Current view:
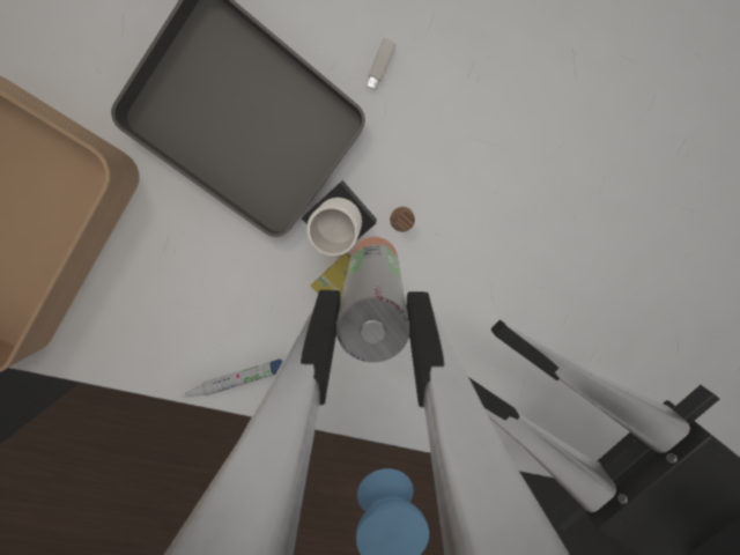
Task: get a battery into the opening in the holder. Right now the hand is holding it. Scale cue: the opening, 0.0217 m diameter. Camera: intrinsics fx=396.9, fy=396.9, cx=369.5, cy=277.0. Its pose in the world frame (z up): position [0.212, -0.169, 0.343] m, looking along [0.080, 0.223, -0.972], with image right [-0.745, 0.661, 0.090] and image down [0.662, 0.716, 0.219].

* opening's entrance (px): [332, 231]
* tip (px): [374, 259]
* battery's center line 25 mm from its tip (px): [374, 277]
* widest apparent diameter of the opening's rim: 46 px
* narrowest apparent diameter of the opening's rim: 44 px
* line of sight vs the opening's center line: 15°
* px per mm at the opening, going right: 2.1
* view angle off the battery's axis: 17°
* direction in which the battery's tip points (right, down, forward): [0.02, -0.33, 0.94]
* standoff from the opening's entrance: 13.7 mm
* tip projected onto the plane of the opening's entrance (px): [375, 250]
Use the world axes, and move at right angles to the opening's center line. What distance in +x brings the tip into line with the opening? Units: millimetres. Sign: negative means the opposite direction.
9.1
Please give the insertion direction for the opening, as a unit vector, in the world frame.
[-0.18, 0.00, -0.98]
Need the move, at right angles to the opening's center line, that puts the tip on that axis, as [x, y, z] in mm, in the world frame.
[9.1, -20.5, -1.7]
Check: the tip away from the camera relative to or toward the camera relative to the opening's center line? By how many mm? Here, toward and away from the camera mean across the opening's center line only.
away, 2.1 mm
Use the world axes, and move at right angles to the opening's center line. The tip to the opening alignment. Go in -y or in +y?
-y
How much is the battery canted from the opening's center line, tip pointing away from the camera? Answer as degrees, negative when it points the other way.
1
